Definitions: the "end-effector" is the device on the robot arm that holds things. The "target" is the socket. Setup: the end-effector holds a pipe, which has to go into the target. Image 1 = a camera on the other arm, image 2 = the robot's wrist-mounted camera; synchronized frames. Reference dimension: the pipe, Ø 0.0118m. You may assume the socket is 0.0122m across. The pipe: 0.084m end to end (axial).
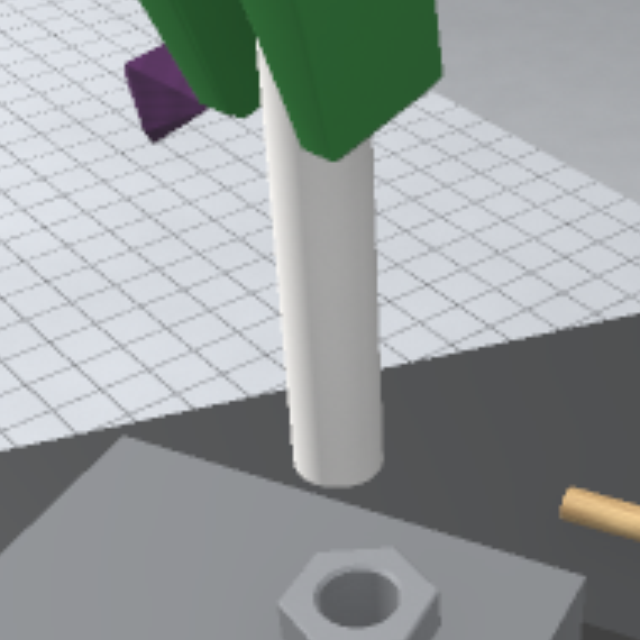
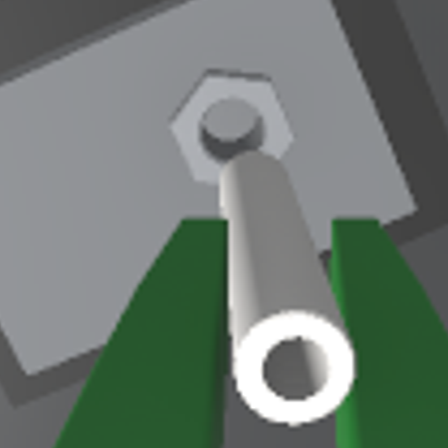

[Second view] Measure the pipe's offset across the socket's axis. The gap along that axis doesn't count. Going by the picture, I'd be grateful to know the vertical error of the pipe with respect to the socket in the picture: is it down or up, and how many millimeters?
Down, 3 mm

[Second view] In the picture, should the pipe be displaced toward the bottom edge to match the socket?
No

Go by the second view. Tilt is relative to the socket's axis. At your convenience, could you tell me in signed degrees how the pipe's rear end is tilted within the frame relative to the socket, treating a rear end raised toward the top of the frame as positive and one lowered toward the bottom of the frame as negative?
+2°

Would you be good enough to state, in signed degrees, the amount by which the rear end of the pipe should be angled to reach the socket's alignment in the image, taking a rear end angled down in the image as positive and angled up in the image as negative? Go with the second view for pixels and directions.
+2°

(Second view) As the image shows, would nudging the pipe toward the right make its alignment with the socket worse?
Yes
